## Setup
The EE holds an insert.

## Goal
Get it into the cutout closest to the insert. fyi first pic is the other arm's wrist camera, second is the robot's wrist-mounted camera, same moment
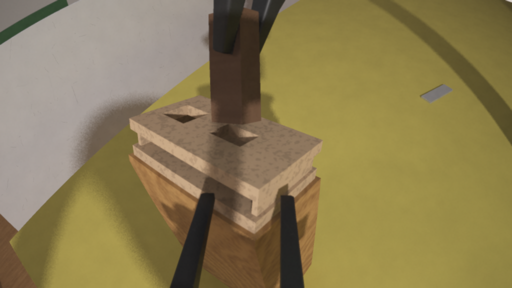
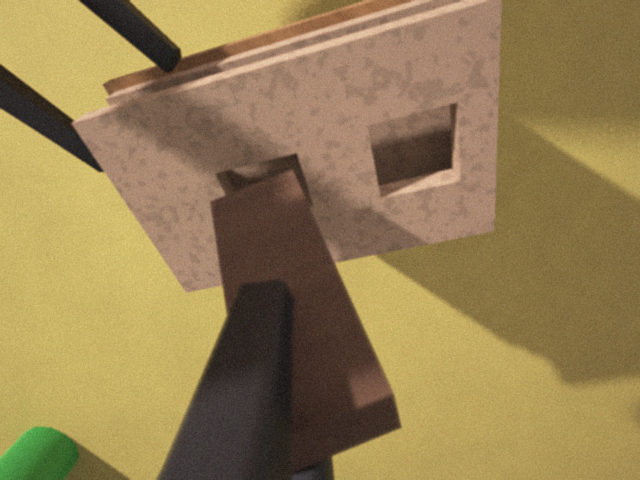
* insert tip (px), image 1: (236, 121)
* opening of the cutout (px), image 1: (233, 134)
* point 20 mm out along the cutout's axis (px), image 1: (235, 98)
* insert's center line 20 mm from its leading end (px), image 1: (235, 82)
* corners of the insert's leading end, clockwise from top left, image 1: (211, 122), (230, 118), (261, 120), (242, 124)
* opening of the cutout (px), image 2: (266, 190)
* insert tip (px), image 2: (261, 208)
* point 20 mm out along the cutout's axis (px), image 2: (256, 235)
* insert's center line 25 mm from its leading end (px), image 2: (284, 281)
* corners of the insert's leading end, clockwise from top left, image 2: (209, 201), (292, 169), (308, 214), (234, 243)
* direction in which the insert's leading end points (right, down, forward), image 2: [-0.28, -0.66, 0.69]
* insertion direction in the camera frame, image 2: [0.00, -0.62, 0.79]
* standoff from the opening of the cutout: 7 mm
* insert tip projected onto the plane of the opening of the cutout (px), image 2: (264, 193)
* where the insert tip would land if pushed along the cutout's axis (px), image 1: (235, 134)
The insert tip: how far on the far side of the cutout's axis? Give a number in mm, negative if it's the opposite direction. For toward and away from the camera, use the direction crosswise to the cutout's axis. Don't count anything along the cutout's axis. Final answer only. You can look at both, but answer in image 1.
0
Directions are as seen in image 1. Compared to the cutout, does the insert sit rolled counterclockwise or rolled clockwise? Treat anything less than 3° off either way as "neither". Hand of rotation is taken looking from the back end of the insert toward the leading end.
neither
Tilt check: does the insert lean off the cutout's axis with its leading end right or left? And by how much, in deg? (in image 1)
right, 5°
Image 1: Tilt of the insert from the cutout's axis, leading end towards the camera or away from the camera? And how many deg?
towards, 17°
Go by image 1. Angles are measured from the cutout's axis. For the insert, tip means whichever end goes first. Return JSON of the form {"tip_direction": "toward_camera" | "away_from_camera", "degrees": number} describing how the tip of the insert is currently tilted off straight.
{"tip_direction": "toward_camera", "degrees": 17}
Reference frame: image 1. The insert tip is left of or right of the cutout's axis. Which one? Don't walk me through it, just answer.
right
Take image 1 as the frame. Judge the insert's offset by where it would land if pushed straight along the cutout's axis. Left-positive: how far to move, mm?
1 mm
